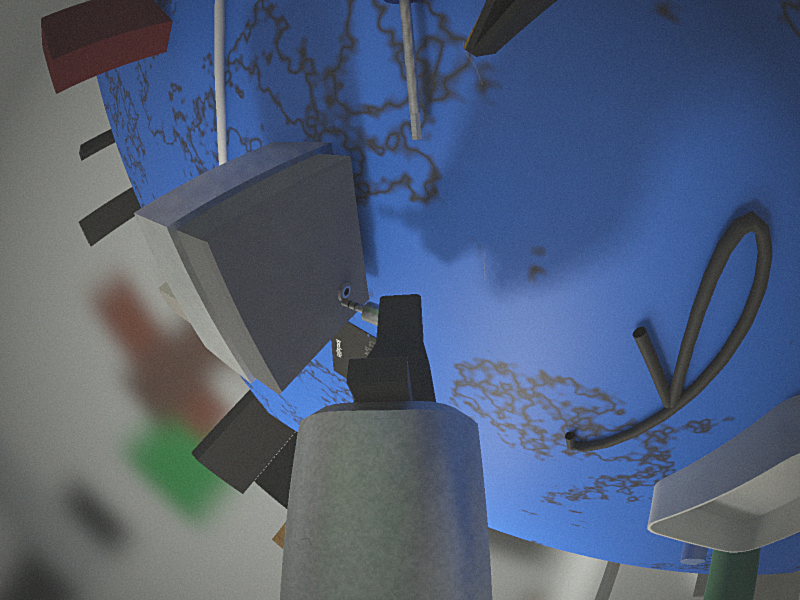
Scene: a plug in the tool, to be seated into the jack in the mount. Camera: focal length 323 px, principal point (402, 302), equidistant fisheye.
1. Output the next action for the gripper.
Move the plug 0.47 cm toward the top of the picture and 0.41 cm away from the viewer. Then guide it straight in.
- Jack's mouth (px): (346, 291)
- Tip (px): (342, 301)
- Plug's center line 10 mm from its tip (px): (360, 308)
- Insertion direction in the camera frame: [-0.86, -0.31, 0.40]
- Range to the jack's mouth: 15.3 cm
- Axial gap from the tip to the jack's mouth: 0.25 cm
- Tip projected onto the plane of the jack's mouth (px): (338, 299)
